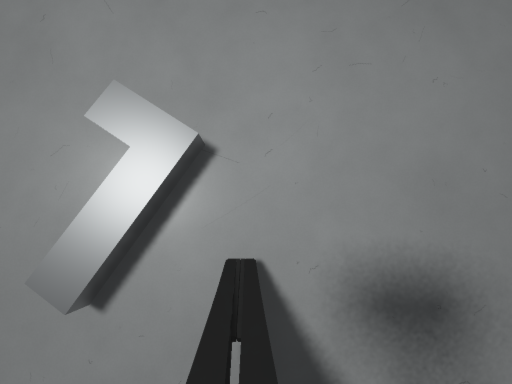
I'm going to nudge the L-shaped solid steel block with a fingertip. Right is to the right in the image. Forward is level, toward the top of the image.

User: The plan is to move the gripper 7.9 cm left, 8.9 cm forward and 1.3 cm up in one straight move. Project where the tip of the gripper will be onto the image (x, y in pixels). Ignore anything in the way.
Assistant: (101, 99)

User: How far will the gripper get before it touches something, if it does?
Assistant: About 5.3 cm
